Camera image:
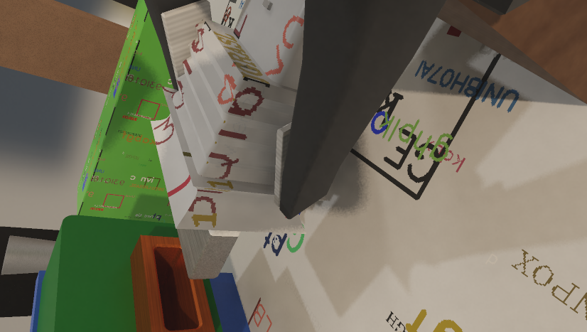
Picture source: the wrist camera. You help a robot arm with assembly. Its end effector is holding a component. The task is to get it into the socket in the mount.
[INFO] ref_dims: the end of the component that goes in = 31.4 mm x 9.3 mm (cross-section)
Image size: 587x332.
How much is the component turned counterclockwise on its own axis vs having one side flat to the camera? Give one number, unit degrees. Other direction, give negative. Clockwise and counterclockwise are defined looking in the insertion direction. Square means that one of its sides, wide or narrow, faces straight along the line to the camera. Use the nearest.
29

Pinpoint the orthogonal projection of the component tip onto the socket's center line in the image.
(191, 256)

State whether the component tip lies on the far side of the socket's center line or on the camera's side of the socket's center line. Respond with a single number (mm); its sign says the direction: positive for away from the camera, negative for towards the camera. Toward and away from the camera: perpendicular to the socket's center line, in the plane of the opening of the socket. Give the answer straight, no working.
5.4

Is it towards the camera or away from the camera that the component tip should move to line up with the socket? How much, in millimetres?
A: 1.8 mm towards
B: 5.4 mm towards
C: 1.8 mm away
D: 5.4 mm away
B

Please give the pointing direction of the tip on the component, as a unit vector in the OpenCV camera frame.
[-0.43, 0.80, 0.42]

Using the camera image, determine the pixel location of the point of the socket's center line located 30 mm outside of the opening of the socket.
(210, 222)

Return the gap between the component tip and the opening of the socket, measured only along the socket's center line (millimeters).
14.3

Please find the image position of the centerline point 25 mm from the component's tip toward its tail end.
(218, 187)

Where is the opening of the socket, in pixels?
(176, 283)

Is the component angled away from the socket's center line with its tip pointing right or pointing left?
right

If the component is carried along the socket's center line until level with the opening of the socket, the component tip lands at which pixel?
(177, 270)

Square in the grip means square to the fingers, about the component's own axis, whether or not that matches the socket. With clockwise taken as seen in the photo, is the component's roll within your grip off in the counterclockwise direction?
No

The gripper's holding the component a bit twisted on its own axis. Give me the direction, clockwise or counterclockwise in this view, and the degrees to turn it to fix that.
Counterclockwise, 21°
